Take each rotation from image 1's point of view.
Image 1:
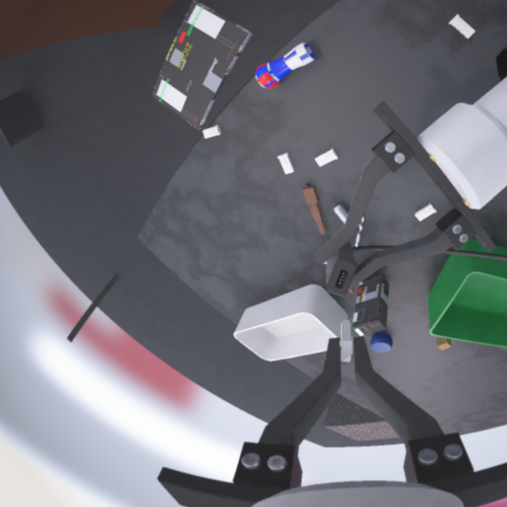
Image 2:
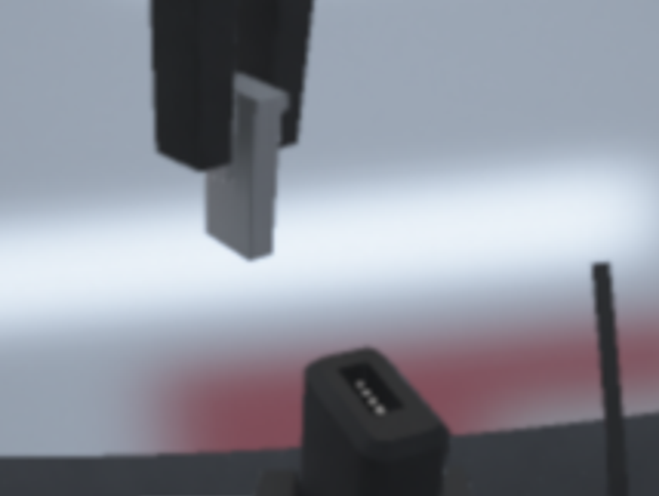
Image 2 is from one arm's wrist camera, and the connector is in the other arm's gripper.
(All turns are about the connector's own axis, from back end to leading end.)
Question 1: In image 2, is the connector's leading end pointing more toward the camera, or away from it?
Away
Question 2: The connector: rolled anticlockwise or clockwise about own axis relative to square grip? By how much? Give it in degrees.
6 deg clockwise
